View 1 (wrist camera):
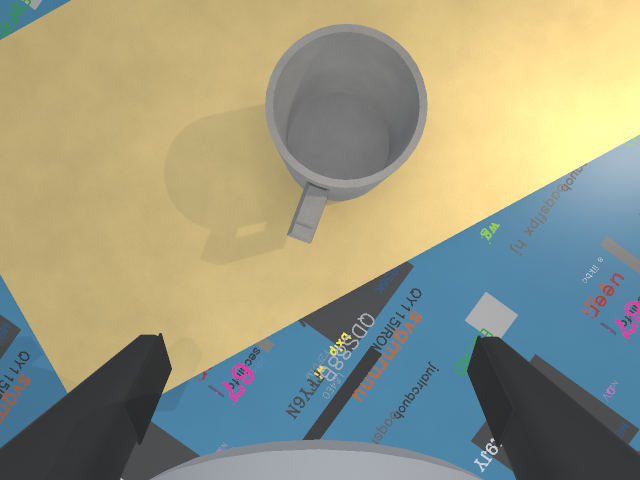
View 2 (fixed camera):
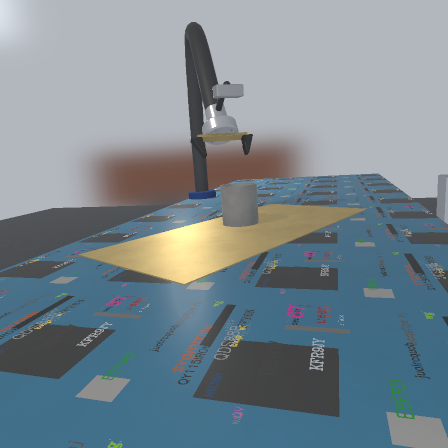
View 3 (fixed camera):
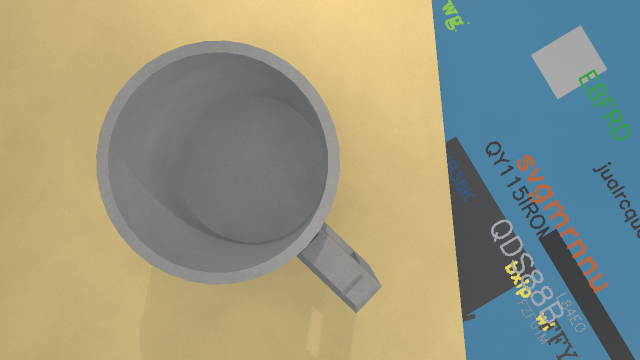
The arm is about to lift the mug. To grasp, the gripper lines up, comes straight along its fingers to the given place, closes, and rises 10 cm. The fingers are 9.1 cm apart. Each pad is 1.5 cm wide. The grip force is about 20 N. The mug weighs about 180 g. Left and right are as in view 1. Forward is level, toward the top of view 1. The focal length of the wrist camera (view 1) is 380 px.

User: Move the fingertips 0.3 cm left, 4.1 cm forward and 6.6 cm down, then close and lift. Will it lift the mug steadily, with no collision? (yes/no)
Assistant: no

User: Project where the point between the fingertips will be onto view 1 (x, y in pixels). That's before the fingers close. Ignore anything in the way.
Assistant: (314, 221)

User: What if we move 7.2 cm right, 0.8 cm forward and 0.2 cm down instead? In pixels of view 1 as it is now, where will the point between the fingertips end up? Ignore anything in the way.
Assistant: (557, 323)

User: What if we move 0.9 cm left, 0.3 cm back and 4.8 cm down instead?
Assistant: (297, 324)

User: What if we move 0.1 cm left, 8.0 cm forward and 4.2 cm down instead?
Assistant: (318, 123)
